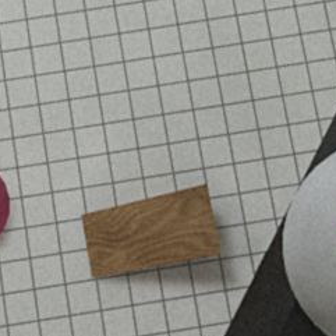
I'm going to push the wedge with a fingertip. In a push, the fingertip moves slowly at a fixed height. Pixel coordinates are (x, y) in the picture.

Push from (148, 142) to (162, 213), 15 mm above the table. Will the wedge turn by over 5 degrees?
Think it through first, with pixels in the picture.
In the picture, it goes mostly down.
The center of mass is at (163, 230).
The push's line passes through the center of mass.
Pushing down, through the center of mass, slides it with almost no turn.
Answer: No.
